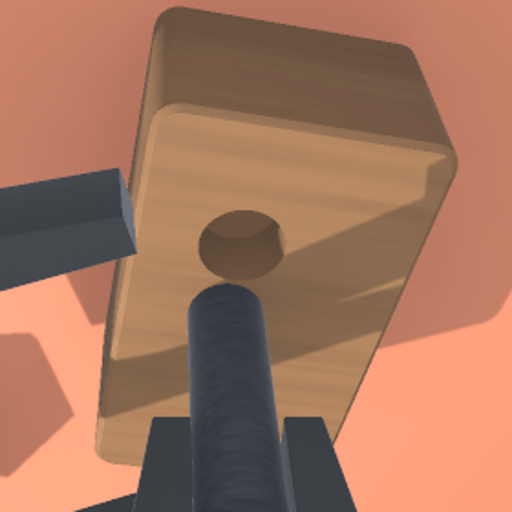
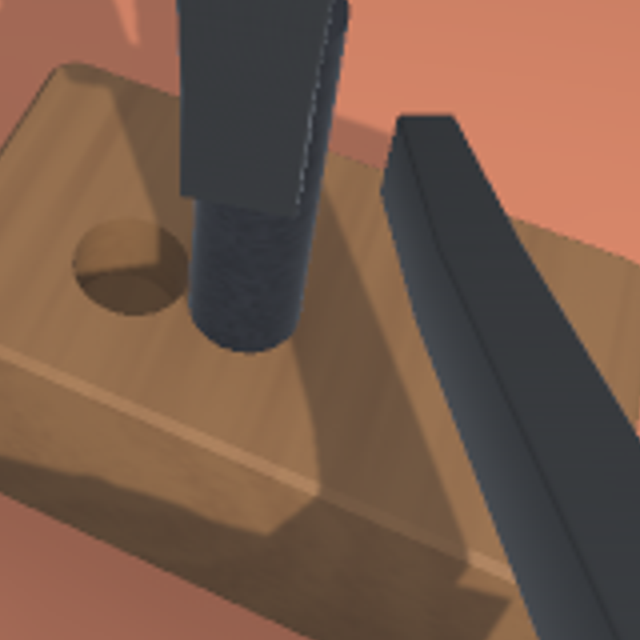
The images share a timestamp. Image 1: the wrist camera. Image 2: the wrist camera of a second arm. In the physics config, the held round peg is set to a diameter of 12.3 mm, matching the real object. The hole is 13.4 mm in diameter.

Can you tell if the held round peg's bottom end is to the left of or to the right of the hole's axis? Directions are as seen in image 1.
left
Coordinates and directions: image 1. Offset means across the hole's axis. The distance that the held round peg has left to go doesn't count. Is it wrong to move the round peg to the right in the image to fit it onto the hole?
No
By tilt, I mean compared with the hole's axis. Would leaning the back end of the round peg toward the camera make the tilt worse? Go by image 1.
Yes
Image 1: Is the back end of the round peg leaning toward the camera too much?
Yes
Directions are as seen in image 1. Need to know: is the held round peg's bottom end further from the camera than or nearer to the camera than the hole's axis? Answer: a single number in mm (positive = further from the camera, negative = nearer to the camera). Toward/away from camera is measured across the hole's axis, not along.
12.9
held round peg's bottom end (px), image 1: (225, 314)
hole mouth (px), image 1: (241, 246)
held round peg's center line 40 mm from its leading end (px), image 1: (239, 502)
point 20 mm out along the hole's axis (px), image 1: (249, 335)
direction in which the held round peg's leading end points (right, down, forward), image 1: [0.00, -0.64, 0.77]
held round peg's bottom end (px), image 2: (244, 305)
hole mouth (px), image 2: (131, 265)
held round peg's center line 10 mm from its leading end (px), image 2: (250, 250)
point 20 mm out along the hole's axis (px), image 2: (146, 152)
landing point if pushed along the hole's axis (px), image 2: (243, 308)
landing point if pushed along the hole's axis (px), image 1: (225, 312)
